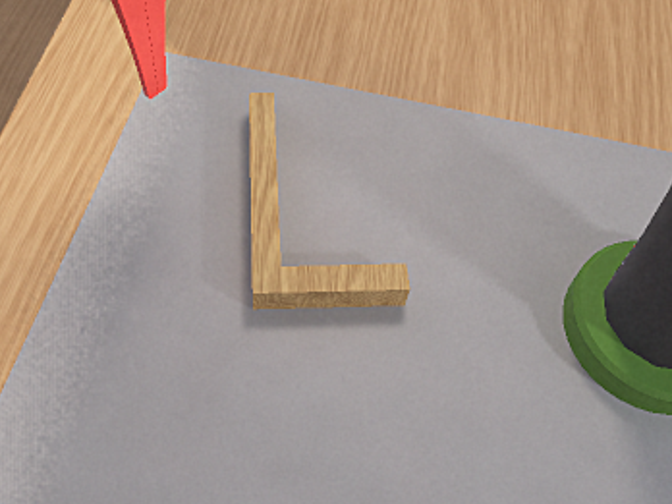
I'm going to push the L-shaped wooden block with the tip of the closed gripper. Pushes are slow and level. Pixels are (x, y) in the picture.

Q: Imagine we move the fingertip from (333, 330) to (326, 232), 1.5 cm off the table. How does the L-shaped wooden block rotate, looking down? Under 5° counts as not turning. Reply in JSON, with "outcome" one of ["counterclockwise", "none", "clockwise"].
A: {"outcome": "counterclockwise"}
